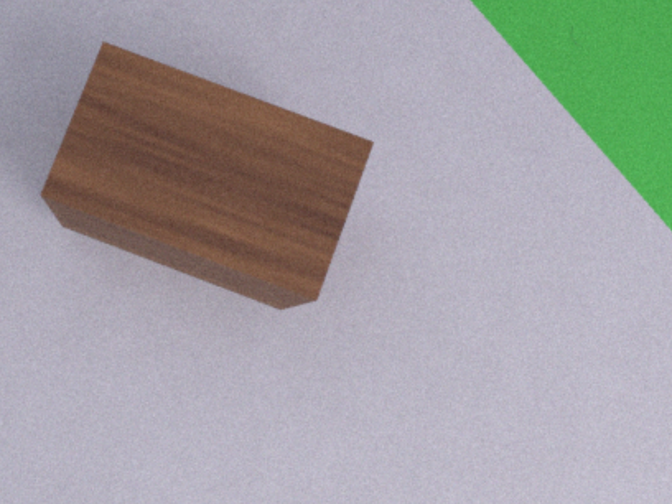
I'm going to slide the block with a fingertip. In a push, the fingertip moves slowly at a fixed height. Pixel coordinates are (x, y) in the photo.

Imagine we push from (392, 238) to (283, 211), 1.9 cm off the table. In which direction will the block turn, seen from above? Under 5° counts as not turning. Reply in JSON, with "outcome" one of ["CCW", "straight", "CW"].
{"outcome": "straight"}
